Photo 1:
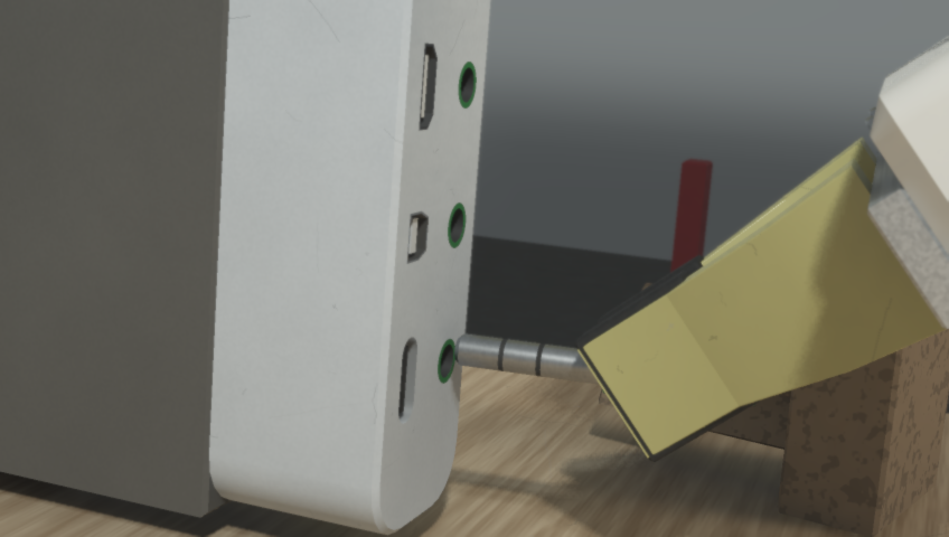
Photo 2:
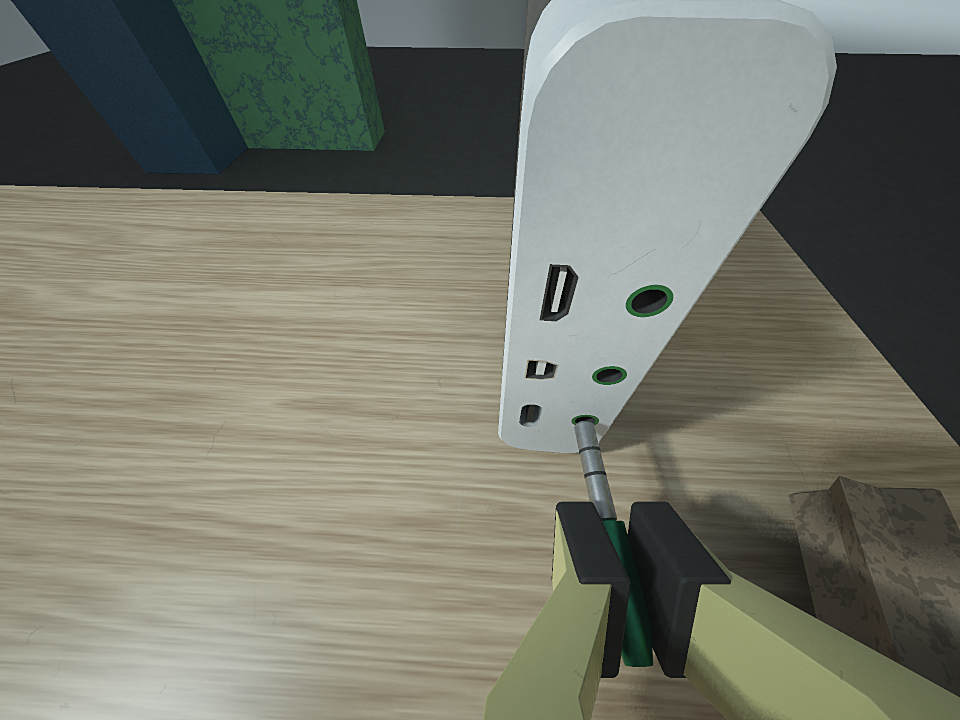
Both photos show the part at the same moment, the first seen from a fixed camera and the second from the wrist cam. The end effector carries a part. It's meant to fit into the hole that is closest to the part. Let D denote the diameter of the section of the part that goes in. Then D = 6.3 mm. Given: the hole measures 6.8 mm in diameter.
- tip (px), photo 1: (457, 349)
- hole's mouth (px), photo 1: (446, 361)
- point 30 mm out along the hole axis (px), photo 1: (589, 385)
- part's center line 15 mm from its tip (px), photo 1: (531, 358)
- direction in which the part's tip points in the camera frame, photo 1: [-0.97, -0.12, 0.23]
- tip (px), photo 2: (583, 423)
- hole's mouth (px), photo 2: (585, 421)
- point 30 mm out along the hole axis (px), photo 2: (593, 515)
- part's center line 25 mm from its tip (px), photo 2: (601, 504)
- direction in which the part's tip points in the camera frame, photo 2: [-0.04, -0.80, 0.60]
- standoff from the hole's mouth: 2.8 mm
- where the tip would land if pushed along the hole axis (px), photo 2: (582, 416)
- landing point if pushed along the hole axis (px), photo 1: (444, 346)
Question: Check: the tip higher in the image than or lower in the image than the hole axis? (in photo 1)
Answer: higher
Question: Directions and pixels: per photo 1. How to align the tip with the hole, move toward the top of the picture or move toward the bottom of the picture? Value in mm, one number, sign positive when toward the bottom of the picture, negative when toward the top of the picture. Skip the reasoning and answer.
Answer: 2.7
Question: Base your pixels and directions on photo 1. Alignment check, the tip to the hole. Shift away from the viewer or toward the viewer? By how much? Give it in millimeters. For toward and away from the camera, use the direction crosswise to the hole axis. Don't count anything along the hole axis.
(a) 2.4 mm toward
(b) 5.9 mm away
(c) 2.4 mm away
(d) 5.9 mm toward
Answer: c
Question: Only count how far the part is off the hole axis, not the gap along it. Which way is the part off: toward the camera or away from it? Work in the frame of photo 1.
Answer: Toward the camera, 2.4 mm.
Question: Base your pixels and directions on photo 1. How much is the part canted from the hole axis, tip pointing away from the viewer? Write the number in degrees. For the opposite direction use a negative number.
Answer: -7
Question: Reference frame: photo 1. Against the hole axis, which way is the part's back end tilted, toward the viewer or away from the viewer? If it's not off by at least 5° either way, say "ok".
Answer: away
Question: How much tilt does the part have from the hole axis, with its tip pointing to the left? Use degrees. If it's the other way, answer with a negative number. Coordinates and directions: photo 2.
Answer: 7
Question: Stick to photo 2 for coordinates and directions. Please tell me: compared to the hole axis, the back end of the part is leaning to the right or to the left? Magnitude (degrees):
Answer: right, 7°
